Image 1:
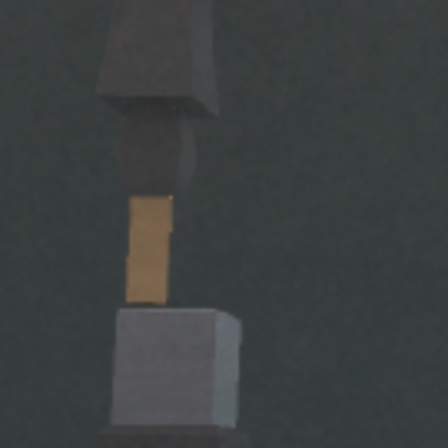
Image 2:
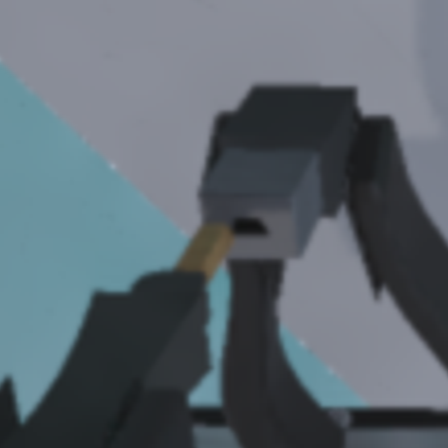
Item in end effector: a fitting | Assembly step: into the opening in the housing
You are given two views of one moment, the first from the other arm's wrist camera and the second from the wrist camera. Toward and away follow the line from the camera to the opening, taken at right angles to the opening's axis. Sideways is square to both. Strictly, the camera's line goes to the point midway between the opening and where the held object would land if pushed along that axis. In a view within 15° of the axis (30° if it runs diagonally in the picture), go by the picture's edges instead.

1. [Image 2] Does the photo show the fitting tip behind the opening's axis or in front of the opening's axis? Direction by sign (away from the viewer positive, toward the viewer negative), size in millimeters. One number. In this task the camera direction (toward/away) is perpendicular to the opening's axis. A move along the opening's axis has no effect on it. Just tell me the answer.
3
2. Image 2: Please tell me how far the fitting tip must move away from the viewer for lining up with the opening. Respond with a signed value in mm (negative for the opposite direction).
-3
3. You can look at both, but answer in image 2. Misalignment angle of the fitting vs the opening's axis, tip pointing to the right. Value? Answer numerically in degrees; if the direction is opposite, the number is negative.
0
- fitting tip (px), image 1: [149, 303]
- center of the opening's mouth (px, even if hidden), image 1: [180, 313]
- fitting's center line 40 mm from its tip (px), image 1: [163, 31]
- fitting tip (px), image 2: [215, 232]
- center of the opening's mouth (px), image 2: [248, 227]
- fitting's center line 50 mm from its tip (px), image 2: [97, 422]
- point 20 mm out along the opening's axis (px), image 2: [210, 293]
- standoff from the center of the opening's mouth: 1 mm
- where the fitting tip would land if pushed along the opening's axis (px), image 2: [217, 228]
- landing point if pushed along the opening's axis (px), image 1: [148, 313]
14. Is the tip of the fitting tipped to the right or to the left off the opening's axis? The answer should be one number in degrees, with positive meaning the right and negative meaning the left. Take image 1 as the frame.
0
